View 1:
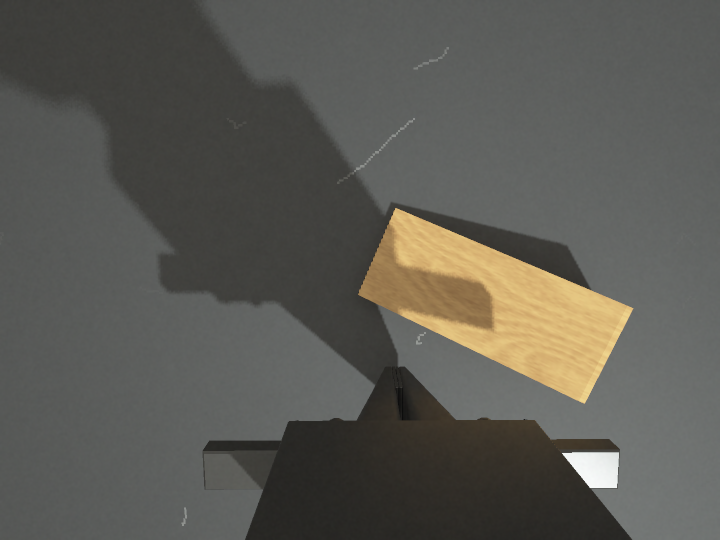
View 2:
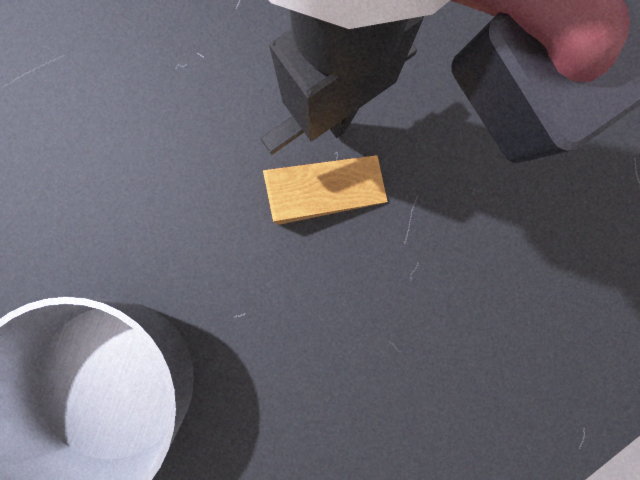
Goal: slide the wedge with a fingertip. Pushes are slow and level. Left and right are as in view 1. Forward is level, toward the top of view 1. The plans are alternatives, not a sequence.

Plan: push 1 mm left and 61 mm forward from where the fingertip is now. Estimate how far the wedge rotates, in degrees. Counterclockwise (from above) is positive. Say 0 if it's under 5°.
-32

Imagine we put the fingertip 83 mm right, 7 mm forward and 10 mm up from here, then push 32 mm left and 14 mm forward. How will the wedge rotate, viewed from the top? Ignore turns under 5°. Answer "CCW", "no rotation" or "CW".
no rotation

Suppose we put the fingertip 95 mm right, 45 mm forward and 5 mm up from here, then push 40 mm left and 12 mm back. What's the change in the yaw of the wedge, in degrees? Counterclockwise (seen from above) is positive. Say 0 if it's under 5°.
-14

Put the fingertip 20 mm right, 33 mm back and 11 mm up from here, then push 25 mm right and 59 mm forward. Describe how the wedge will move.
It slides, and turns counterclockwise by about 30° (seen from above).

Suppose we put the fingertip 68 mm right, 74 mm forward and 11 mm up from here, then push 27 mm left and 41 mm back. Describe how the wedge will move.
It slides along with almost no turn.

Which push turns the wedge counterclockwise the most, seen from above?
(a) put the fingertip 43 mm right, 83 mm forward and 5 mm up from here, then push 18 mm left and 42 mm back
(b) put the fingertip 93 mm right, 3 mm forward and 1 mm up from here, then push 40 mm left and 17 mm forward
(a)
